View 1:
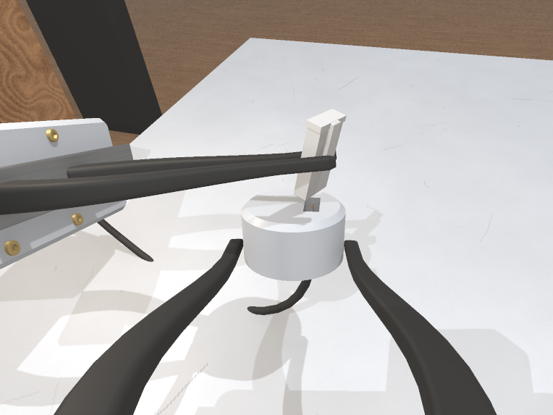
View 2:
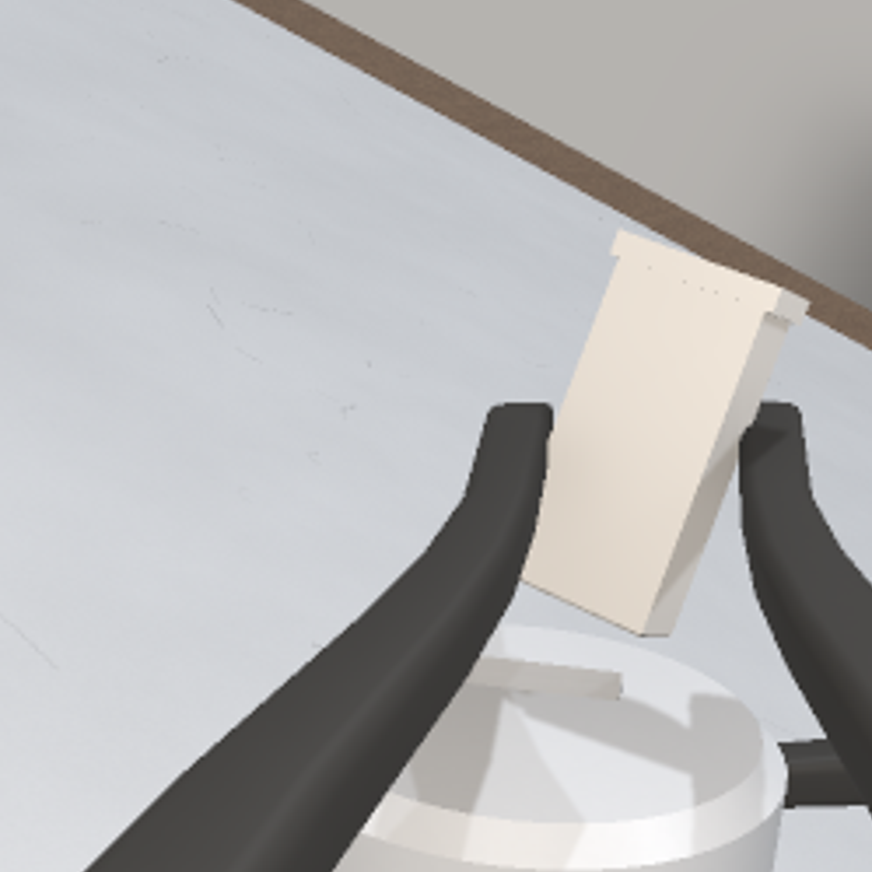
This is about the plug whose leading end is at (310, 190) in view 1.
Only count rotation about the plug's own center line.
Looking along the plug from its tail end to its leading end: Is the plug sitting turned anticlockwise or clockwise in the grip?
clockwise
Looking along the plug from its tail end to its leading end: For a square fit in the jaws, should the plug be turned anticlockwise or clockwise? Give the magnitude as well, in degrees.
27° anticlockwise
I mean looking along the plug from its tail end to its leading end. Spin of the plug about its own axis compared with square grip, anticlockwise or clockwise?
clockwise
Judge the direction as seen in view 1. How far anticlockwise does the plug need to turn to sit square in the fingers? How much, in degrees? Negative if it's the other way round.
27
